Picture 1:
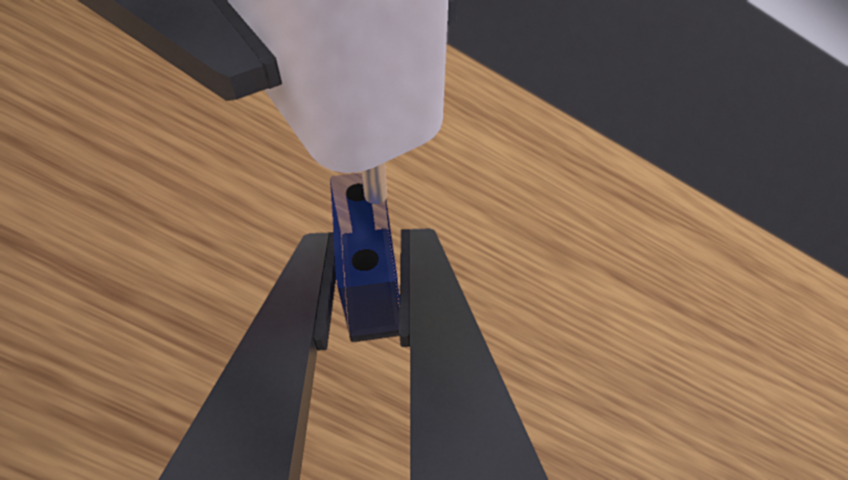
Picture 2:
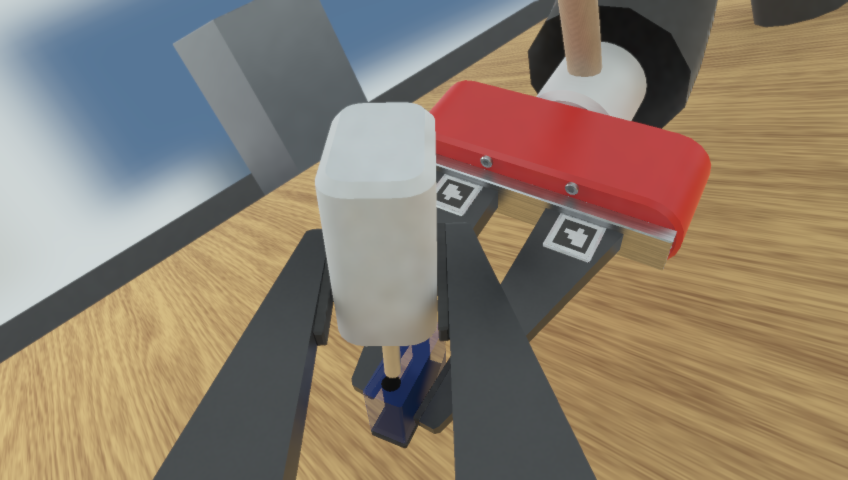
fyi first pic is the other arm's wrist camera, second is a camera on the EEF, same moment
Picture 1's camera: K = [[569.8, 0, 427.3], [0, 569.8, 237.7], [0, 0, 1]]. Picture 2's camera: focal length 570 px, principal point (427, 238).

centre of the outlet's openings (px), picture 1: (361, 224)
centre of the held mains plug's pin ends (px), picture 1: (352, 165)
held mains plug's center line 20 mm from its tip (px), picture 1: (341, 88)
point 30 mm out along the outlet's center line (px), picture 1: (343, 113)
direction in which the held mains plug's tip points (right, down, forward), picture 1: [-0.01, 0.56, 0.83]
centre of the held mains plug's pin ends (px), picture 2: (394, 344)
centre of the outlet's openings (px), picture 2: (405, 357)
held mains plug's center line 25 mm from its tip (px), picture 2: (389, 274)
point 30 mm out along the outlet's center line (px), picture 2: (398, 286)
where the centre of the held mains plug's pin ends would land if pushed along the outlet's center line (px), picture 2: (398, 371)
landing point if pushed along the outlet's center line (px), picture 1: (358, 206)
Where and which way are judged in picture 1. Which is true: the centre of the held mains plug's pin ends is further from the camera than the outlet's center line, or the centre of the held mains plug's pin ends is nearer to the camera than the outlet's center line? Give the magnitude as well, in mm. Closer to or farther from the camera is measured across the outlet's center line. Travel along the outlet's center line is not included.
5.2 mm further
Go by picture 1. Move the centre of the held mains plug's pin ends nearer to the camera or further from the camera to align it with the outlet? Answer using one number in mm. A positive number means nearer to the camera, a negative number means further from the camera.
5.2
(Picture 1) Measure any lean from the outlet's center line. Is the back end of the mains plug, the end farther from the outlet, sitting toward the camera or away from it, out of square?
Toward the camera
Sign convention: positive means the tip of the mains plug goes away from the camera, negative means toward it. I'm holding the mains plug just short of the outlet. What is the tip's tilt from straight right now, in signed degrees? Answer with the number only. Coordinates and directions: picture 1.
5
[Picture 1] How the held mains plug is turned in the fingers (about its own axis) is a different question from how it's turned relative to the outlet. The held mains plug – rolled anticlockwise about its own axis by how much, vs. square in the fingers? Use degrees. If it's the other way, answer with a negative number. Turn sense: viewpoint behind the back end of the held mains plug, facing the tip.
0
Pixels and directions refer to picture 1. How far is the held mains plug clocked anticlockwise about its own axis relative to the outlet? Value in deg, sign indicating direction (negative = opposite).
25
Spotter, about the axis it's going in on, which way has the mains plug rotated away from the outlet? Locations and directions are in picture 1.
Counterclockwise
